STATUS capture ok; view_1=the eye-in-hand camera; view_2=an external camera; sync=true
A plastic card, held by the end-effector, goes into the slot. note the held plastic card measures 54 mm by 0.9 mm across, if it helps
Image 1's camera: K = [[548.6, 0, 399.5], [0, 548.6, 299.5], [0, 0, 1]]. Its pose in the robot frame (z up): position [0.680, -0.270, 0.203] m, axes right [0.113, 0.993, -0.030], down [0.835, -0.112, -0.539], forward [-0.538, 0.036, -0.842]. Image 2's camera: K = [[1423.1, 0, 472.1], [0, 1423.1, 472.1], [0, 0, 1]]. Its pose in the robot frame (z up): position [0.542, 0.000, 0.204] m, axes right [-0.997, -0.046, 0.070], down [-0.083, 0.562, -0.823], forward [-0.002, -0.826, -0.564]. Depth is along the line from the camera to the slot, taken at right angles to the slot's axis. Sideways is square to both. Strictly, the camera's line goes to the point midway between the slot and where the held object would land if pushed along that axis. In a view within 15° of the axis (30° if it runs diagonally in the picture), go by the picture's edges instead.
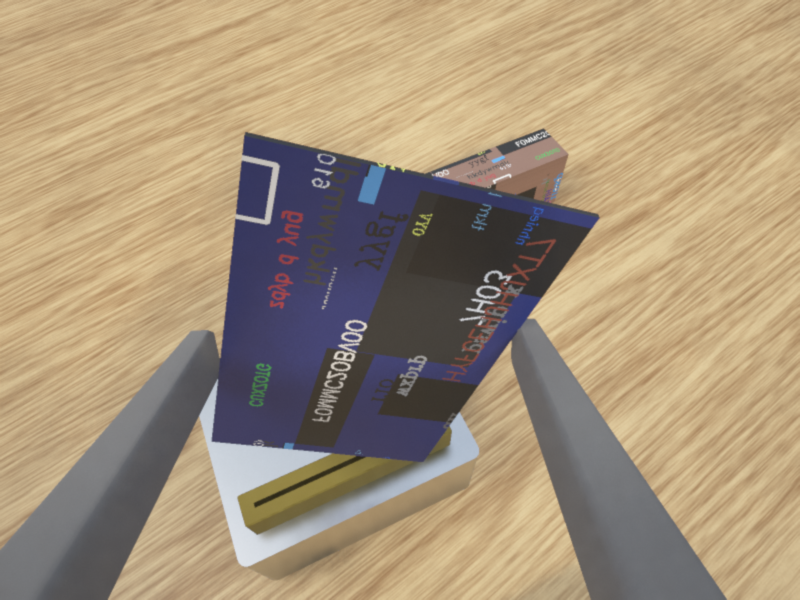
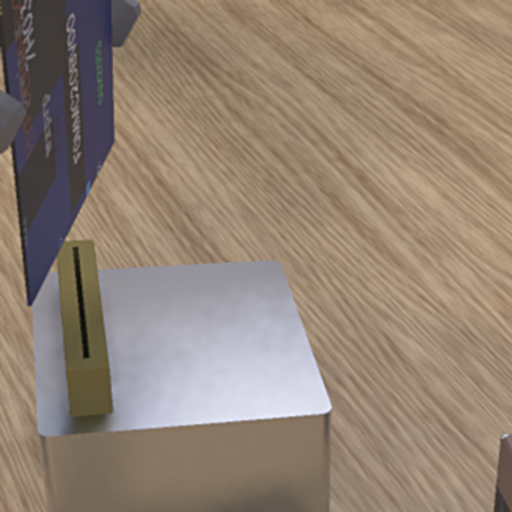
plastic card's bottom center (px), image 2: (73, 220)

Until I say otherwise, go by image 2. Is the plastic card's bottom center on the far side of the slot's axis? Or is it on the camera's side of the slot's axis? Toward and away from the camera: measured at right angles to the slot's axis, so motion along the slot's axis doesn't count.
far side
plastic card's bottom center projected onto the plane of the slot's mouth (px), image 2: (79, 289)
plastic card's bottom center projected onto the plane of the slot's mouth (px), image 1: (331, 470)
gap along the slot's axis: 17 mm
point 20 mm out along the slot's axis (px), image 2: (72, 217)

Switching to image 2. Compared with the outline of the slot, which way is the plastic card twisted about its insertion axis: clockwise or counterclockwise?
It's twisted clockwise.

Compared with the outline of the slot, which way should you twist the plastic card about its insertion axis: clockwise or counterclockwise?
Twist it counterclockwise.
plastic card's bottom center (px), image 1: (322, 451)

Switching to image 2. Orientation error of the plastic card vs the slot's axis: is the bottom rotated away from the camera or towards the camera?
away
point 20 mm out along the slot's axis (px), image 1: (338, 440)
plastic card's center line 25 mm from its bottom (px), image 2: (68, 135)
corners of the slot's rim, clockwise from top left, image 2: (72, 248), (78, 247), (90, 356), (83, 356)
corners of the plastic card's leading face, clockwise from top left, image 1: (217, 439), (417, 458), (418, 462), (217, 442)
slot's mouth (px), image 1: (347, 463)
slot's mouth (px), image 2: (80, 298)
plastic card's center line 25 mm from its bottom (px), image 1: (343, 399)
